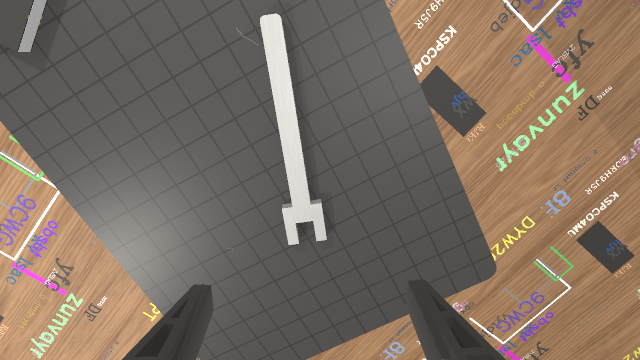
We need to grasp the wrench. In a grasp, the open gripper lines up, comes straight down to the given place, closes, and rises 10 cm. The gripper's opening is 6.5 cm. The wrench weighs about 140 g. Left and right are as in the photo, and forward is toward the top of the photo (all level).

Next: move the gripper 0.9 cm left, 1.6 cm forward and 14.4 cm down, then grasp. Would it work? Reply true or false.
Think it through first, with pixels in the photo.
Open fingertips: (248, 144) and (342, 143)
Their height above the table: 0.2 cm
Way in: clear.
The fingers overlap it by 0.6 cm from their tips.
Width at the pads: 1.3 cm
Once gripped, the pads press on it head-on.
Weight: about 140 g
Center of mass: (292, 149), 0.4 cm horizontally from the middle of where it's gripped
The pads can hold that.
Answer: true
